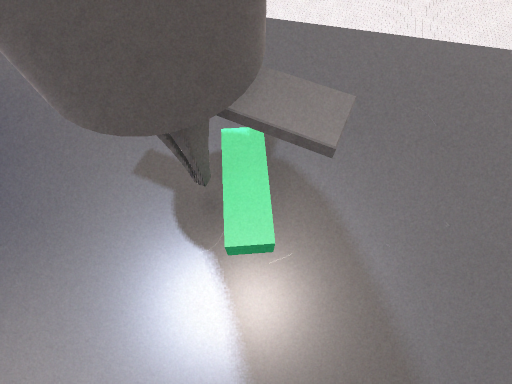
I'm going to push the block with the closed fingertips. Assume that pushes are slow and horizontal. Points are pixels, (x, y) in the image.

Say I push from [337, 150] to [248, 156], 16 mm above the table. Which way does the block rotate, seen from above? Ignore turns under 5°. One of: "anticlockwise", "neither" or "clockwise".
anticlockwise
